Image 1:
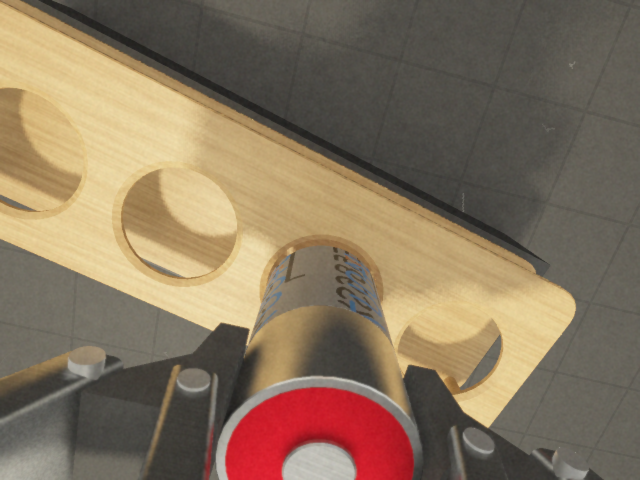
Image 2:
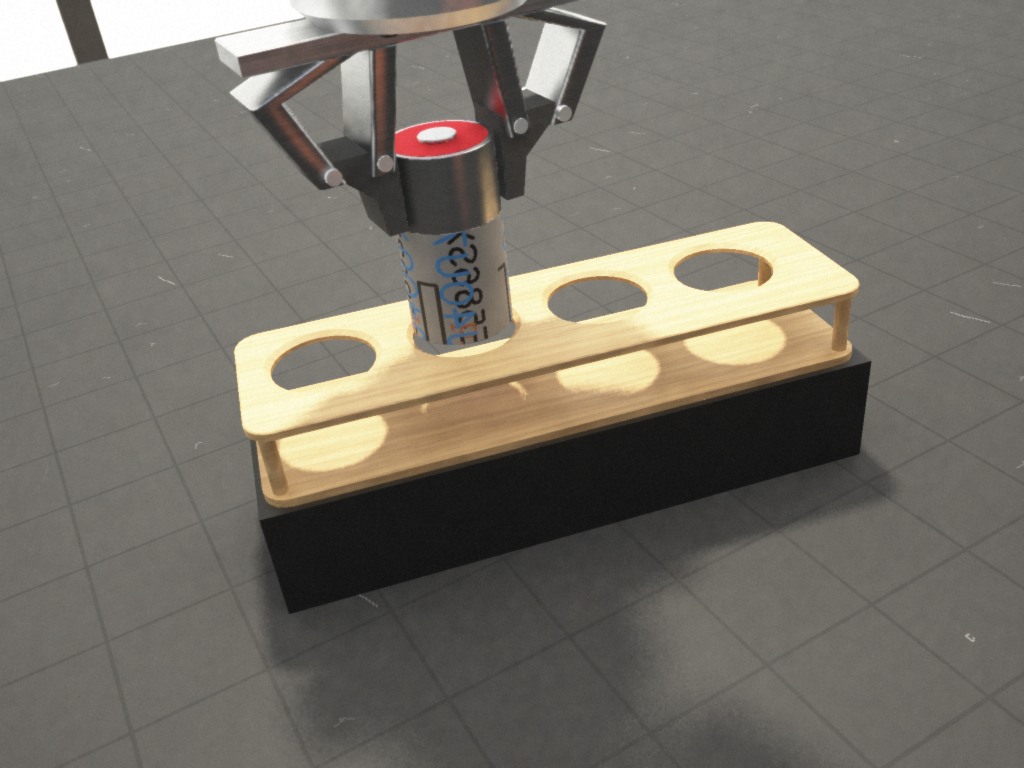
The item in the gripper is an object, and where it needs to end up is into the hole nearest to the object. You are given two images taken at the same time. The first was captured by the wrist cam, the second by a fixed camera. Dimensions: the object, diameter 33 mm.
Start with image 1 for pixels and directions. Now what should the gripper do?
It's lined up and straight, so slide it straight in.
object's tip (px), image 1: [321, 297]
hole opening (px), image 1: [321, 293]
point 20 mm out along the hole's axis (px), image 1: [321, 327]
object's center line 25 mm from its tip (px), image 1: [320, 342]
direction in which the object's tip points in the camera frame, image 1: [0.01, -0.30, 0.95]
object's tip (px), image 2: [462, 319]
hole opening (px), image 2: [463, 326]
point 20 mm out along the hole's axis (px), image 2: [455, 271]
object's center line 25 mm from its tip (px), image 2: [453, 250]
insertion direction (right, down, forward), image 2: [0.10, 0.83, 0.55]
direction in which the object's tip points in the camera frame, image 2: [0.09, 0.83, 0.55]
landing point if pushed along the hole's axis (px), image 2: [463, 326]
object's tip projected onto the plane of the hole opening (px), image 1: [321, 293]
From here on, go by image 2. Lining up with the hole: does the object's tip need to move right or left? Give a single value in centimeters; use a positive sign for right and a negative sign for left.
0.0
